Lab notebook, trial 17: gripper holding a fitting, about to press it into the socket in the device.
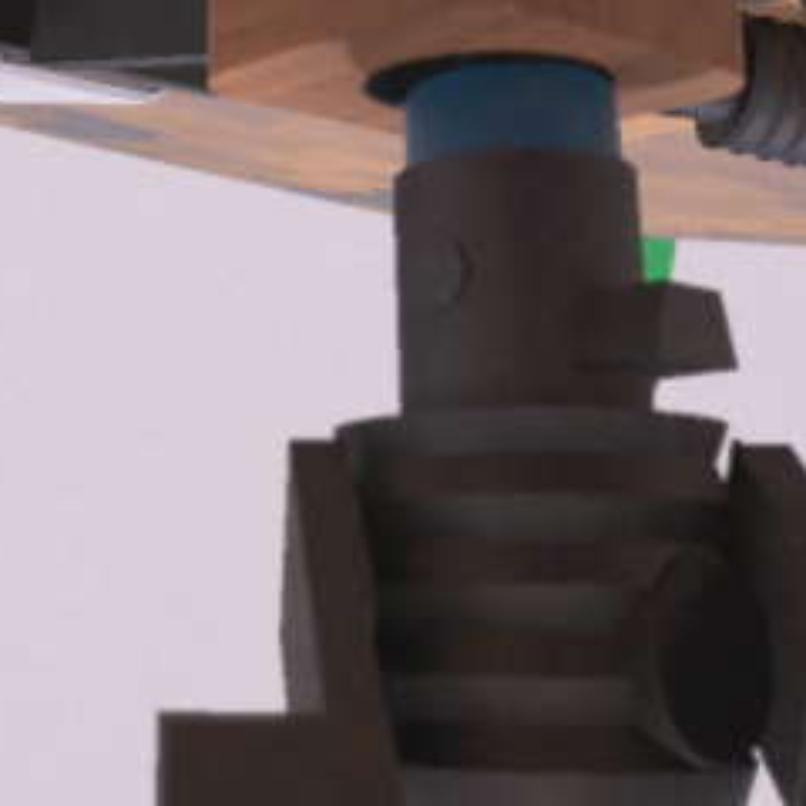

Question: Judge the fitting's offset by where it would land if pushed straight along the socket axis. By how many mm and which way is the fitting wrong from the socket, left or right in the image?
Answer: 2 mm right
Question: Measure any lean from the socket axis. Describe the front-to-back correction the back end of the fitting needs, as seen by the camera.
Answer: Leaning away from the camera
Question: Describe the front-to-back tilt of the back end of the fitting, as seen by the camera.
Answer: Leaning toward the camera
